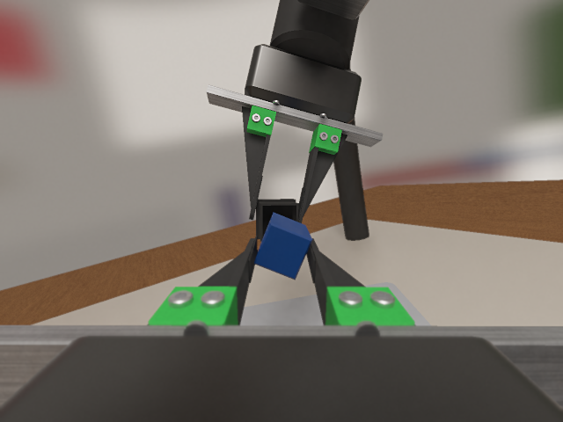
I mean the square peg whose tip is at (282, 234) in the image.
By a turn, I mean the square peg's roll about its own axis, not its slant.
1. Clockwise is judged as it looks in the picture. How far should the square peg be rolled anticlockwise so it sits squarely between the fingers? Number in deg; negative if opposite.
22
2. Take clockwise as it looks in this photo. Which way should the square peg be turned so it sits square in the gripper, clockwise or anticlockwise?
Anticlockwise
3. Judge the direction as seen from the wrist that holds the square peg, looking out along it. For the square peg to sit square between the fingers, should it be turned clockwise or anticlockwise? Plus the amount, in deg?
Anticlockwise, 22°
